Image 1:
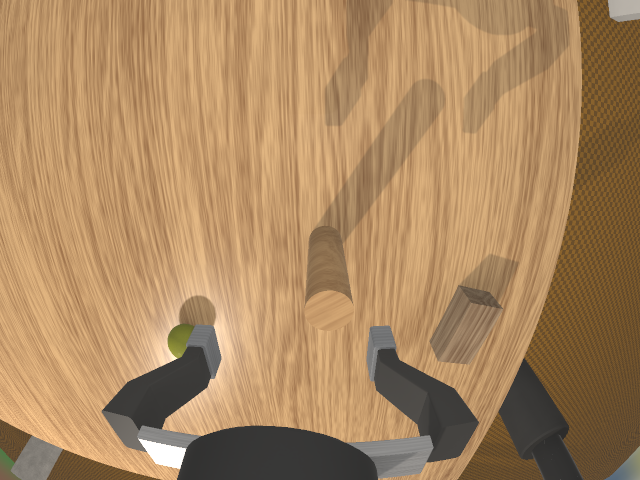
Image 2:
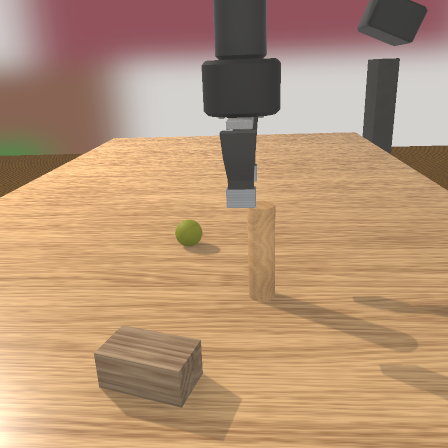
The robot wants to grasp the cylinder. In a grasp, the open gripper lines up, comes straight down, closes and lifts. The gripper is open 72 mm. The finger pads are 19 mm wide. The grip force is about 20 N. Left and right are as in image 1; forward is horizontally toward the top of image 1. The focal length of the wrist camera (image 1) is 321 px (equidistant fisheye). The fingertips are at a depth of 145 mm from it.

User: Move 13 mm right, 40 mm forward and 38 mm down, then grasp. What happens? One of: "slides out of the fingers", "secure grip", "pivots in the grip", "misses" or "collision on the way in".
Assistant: misses
